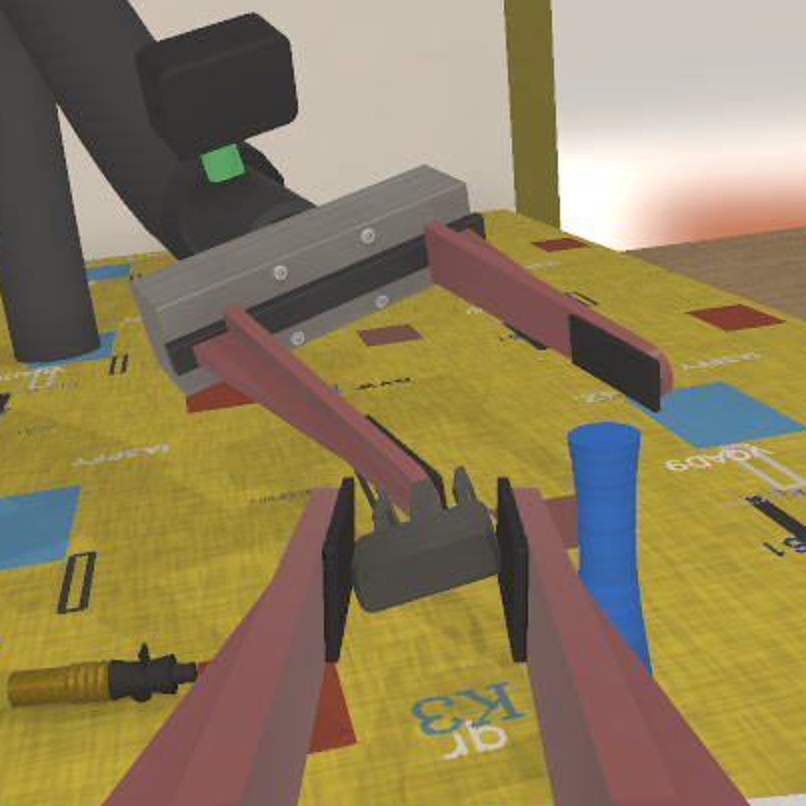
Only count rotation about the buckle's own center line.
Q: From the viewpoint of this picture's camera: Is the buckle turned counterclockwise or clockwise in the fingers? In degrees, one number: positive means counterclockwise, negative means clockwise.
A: 18
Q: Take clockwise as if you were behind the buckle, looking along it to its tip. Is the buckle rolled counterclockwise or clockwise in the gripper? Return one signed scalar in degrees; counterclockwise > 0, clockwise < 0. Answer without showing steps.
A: 18
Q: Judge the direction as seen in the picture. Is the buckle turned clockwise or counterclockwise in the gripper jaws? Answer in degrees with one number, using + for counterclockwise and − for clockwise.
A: 18
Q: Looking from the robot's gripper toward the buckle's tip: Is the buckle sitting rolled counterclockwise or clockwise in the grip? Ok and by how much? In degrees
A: Counterclockwise, 18°
